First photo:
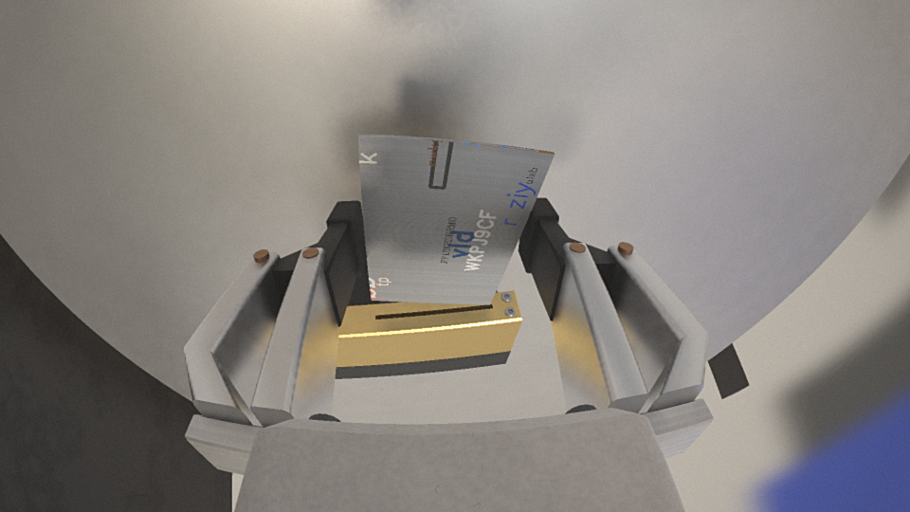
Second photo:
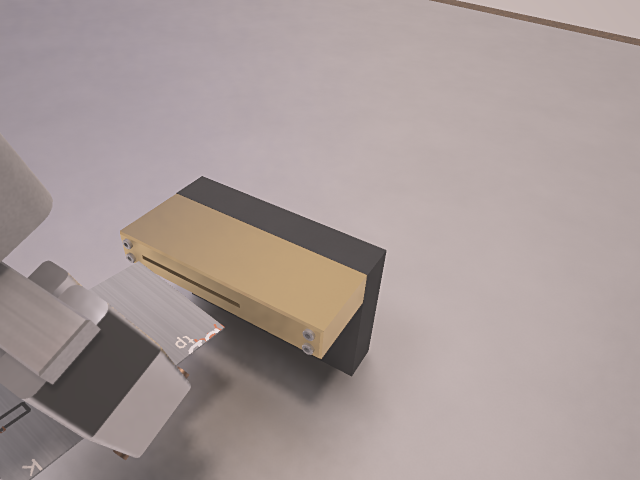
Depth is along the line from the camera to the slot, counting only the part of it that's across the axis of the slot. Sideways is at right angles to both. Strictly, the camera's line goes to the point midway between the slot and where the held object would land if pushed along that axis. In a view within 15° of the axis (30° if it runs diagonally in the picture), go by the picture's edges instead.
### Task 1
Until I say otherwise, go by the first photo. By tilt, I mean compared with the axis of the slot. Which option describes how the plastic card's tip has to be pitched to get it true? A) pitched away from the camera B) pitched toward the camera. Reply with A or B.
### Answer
B
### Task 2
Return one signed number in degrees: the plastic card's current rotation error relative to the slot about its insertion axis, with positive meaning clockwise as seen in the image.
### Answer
5
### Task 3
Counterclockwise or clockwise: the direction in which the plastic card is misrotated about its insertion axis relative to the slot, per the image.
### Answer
clockwise
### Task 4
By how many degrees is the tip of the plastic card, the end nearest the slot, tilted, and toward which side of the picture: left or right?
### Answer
7° to the left
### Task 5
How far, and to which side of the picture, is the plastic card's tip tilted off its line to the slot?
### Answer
7° to the left
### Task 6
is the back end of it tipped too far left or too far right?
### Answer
right
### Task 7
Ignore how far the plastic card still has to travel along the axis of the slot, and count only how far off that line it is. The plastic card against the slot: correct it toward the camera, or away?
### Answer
toward the camera
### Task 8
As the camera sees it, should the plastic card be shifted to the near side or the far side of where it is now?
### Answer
the near side
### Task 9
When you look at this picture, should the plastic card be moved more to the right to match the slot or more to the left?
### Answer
right
